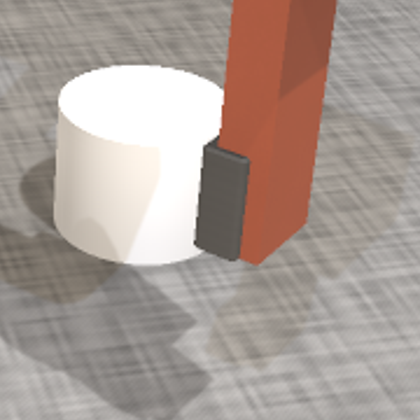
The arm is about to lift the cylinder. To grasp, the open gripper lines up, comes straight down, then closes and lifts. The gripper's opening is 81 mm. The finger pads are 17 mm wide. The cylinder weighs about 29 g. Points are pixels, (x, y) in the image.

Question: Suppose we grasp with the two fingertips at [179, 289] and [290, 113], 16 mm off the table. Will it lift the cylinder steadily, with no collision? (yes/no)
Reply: no
